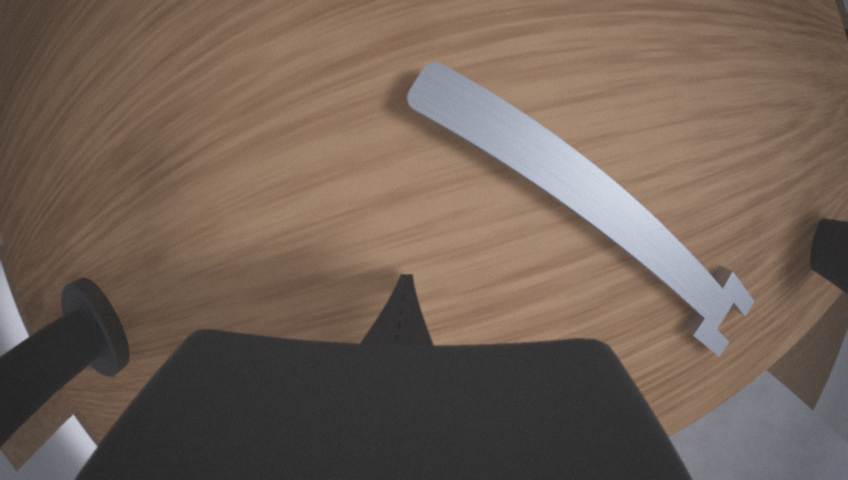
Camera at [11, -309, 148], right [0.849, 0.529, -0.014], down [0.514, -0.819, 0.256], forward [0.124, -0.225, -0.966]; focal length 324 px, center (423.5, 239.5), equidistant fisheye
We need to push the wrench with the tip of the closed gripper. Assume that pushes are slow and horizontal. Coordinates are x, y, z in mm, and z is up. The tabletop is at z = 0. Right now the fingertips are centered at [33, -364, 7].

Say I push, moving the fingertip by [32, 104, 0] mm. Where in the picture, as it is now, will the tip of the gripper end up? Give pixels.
[583, 136]

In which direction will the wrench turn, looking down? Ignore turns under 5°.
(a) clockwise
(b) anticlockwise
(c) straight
a
